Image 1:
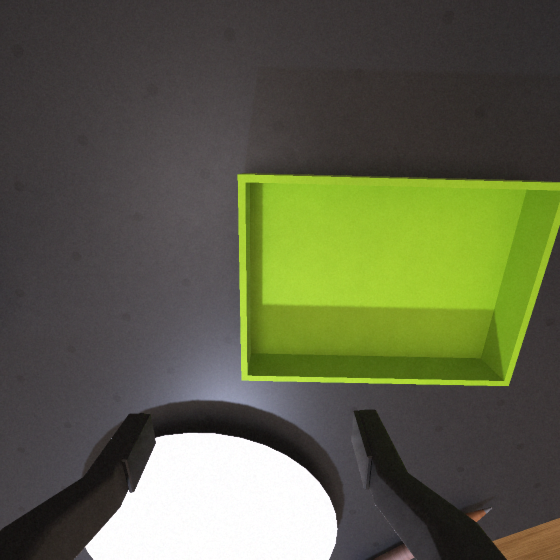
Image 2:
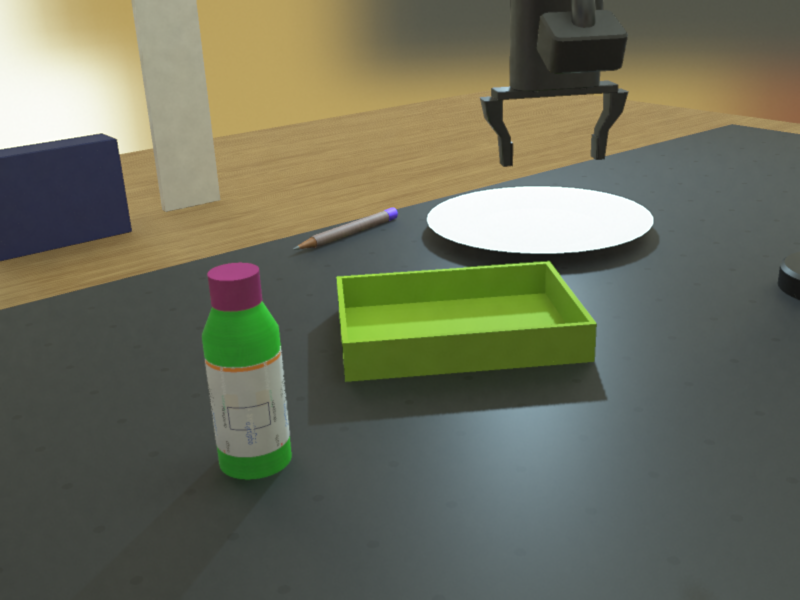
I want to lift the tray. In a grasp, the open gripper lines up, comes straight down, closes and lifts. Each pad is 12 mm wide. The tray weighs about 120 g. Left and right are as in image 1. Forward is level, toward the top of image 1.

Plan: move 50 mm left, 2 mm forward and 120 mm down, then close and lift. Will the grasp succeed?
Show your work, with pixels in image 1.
Open fingertips: [144, 286] and [238, 284]
Their height above the table: 10 mm
Way in: a finger hits the tray at [239, 287].
Answer: No.
